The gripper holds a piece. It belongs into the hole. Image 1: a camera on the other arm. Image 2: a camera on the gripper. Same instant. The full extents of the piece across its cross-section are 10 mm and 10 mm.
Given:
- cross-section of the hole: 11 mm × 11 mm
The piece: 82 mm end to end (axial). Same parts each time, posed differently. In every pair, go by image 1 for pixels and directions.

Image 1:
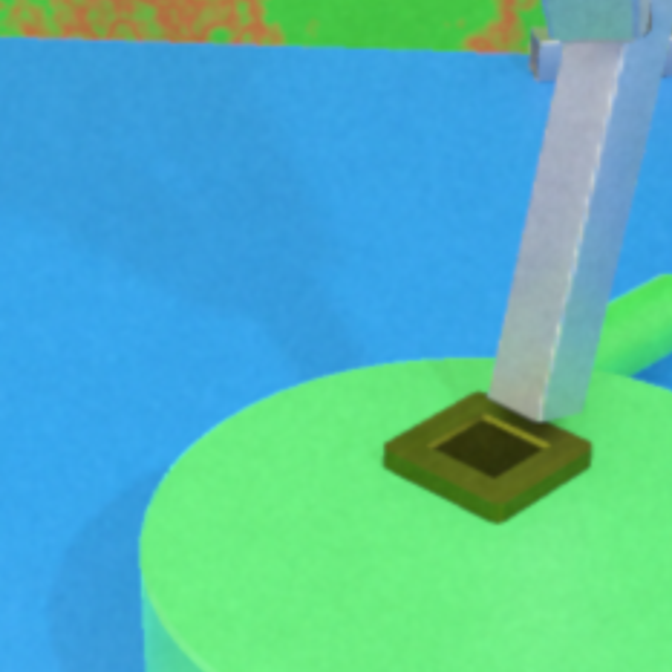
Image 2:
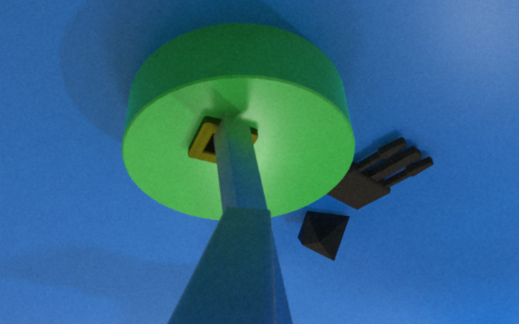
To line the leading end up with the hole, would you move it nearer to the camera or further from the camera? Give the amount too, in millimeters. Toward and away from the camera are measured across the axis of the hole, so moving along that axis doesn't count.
Nearer, 9.4 mm

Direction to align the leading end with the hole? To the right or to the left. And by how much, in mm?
Left, 6.0 mm

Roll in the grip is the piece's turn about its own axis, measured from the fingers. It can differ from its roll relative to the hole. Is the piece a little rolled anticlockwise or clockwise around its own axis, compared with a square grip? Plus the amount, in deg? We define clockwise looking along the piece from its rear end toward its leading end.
Clockwise, 27°
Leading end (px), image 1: (535, 403)

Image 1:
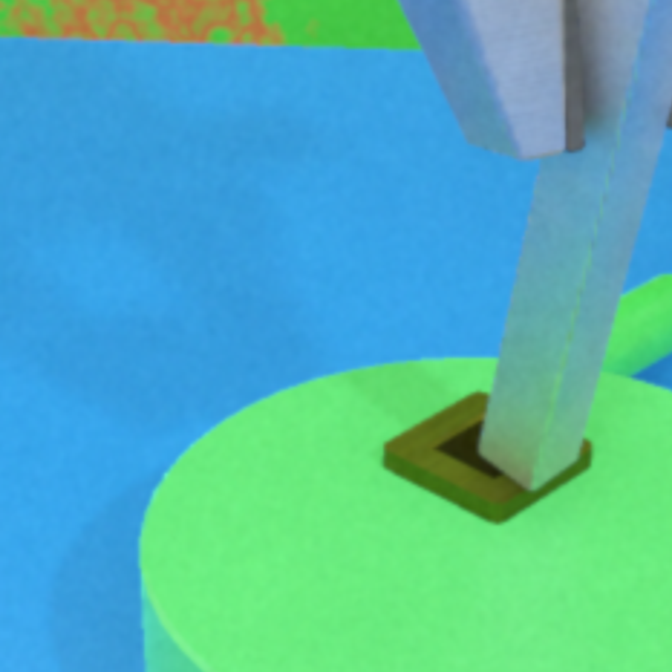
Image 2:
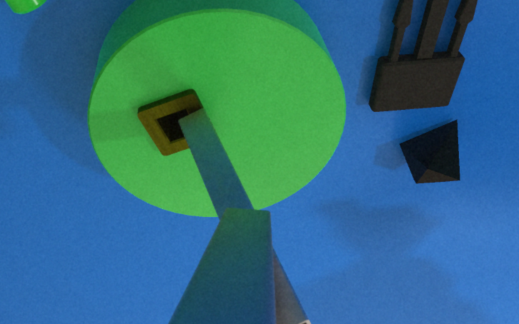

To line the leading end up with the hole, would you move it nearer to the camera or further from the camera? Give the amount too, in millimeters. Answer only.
Further, 4.3 mm

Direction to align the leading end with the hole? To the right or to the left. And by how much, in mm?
Left, 5.4 mm

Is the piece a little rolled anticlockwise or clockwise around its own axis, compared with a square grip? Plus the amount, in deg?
Anticlockwise, 17°
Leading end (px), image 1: (527, 454)

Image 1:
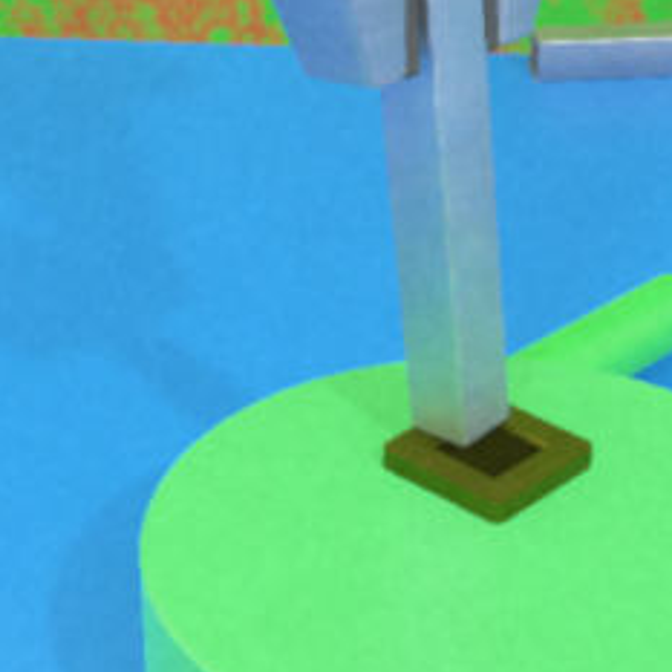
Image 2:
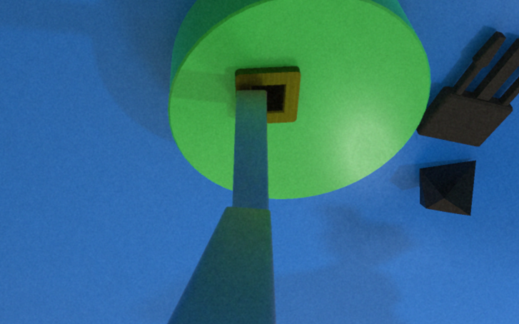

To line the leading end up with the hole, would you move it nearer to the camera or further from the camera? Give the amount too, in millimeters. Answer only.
Nearer, 4.0 mm

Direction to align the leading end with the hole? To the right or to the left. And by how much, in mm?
Right, 4.0 mm

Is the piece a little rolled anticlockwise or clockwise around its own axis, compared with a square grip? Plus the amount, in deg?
Clockwise, 1°
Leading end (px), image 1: (460, 419)

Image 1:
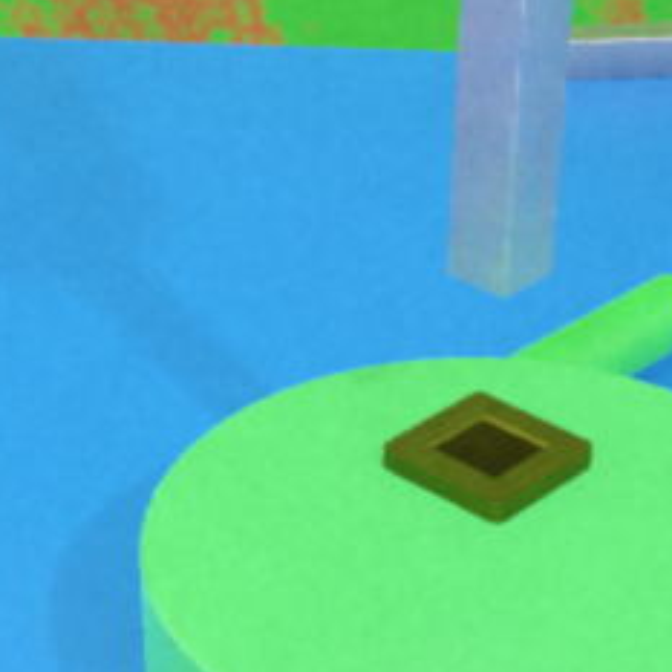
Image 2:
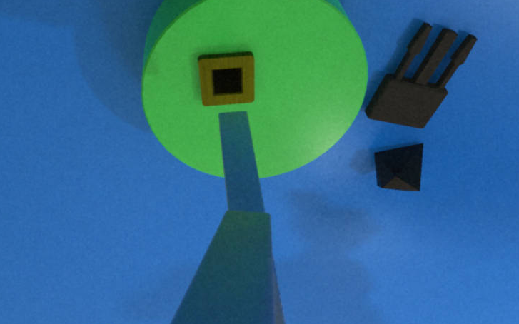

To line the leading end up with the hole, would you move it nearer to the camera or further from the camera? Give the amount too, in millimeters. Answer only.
0.0 mm

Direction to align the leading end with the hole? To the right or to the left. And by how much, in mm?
0.0 mm

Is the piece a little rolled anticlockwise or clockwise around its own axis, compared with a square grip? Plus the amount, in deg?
0°
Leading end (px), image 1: (499, 272)

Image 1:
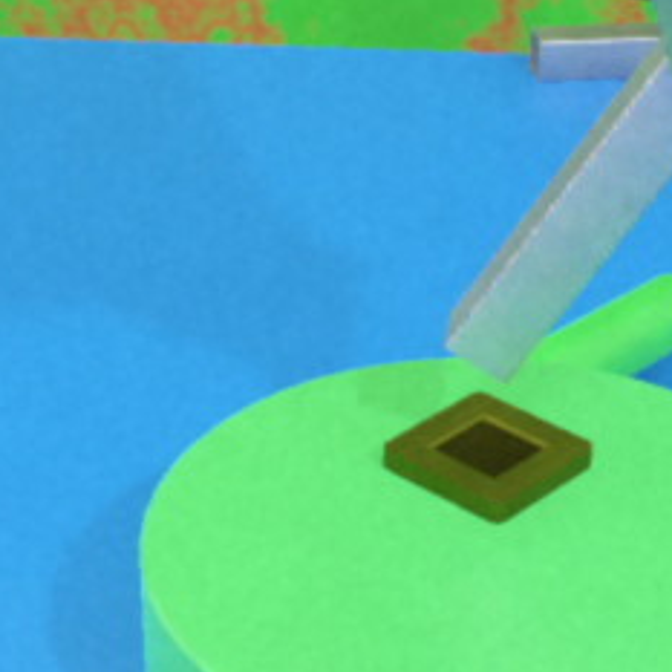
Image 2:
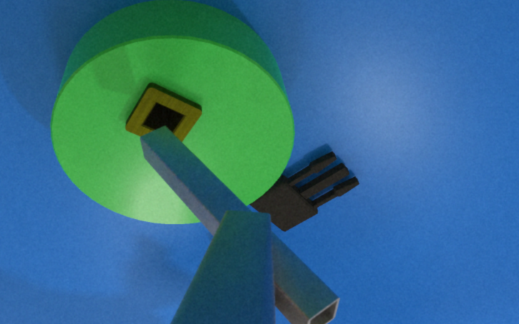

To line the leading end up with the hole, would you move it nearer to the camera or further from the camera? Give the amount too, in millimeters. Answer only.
Nearer, 1.8 mm

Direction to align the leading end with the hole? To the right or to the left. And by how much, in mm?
Right, 2.2 mm

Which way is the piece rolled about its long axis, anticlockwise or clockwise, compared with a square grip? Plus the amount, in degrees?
0°
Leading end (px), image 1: (478, 348)
